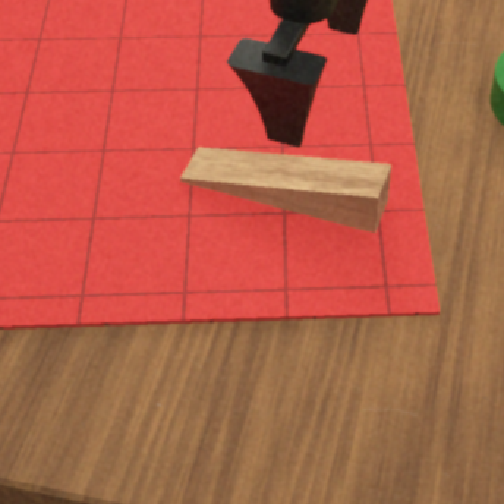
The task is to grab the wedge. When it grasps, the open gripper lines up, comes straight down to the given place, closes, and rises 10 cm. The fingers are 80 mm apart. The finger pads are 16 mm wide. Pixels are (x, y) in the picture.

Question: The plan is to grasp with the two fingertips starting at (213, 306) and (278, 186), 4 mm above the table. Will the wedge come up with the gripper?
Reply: No.
